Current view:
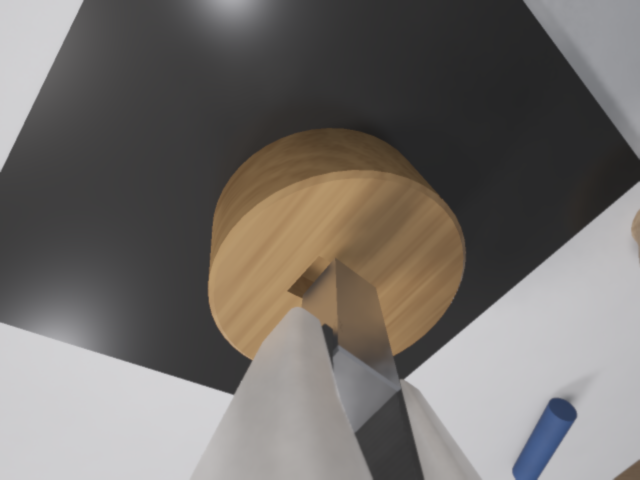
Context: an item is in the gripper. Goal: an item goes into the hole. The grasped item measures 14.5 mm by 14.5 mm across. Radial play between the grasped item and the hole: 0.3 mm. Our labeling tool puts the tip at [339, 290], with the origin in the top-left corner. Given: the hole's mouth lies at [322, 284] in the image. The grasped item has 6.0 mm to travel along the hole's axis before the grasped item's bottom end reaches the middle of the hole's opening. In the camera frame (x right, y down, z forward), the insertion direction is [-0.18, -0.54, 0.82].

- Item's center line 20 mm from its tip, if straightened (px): [357, 345]
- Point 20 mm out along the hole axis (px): [336, 335]
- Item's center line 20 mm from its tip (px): [341, 328]

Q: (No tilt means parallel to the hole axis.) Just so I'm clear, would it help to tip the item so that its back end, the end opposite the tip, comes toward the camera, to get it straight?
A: No

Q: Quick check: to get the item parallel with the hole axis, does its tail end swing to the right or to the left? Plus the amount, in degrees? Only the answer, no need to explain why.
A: 7 deg right

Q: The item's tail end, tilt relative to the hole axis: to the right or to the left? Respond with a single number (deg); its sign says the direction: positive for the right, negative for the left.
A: -7
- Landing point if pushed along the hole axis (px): [334, 276]
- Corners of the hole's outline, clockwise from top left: [318, 255], [357, 277], [325, 309], [286, 291]

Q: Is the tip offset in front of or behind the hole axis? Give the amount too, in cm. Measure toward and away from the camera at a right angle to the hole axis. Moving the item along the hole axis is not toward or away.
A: 0.1 cm in front
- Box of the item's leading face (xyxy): [305, 259, 372, 320]
